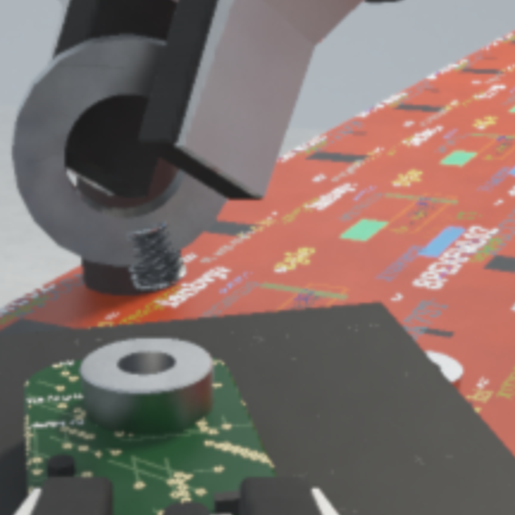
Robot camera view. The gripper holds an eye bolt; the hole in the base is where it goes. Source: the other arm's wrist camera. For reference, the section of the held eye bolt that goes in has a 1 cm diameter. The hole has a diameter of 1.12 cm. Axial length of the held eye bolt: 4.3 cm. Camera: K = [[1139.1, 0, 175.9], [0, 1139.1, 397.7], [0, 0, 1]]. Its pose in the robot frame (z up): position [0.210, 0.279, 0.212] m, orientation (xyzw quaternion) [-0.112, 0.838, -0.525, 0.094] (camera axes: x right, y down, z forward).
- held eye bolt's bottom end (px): (160, 279)
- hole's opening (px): (146, 362)
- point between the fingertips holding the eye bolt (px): (142, 172)
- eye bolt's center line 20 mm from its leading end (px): (130, 173)
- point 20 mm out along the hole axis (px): (140, 261)
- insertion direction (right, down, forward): [0.04, 0.90, 0.43]
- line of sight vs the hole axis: 66°
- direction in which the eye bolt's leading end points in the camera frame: [0.25, 0.86, 0.44]
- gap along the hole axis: 17.6 mm
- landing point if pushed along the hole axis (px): (165, 368)
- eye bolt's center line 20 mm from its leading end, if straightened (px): (155, 168)

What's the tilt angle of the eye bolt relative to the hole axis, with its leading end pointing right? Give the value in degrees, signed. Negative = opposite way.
12

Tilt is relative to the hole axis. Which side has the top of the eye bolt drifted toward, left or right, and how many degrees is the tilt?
Left, 12°

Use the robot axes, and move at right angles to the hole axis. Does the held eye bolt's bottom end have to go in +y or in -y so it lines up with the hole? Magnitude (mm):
1.9 mm -y

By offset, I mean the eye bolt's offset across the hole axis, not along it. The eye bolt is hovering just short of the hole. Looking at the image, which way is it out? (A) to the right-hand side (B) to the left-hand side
A

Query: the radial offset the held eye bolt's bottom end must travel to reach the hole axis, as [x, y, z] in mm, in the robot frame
[4.3, -1.9, 0.0]

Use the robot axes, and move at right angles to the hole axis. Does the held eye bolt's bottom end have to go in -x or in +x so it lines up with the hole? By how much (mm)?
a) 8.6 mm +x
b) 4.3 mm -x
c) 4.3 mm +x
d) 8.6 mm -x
c

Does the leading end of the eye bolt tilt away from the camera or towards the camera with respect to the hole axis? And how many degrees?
1° away

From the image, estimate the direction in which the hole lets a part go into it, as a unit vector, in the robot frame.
[0.00, 0.00, -1.00]

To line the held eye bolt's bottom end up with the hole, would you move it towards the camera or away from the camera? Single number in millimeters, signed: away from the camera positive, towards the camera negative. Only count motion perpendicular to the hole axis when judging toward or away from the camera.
3.1
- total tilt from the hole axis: 13°
